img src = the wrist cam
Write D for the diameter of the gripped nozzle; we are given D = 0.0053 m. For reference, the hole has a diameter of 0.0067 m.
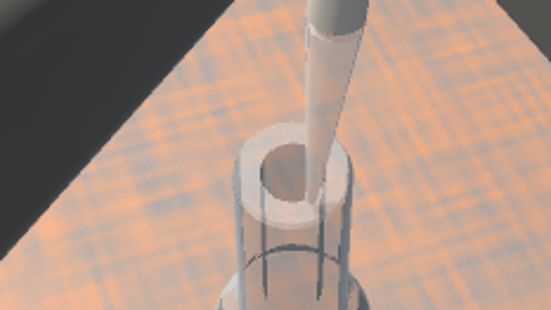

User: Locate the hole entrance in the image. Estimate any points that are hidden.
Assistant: (292, 172)
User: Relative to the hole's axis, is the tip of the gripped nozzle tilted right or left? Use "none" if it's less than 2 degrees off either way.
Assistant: left
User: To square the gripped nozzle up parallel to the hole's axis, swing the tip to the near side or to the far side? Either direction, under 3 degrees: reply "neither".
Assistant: far side
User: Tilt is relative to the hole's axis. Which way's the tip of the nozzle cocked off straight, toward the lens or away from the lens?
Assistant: Toward
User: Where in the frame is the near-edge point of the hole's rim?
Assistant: (292, 202)
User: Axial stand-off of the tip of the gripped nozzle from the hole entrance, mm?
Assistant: 1.3 mm
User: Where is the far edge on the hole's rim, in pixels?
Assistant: (293, 143)
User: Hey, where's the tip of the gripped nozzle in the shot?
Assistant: (310, 200)
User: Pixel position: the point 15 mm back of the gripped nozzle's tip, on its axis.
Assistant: (325, 91)
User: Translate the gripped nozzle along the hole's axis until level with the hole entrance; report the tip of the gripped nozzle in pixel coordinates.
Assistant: (310, 207)
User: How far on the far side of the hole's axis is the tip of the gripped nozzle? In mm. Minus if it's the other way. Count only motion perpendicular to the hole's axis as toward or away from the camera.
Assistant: -3.9
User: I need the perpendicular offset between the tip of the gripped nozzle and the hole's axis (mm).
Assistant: 4.3 mm
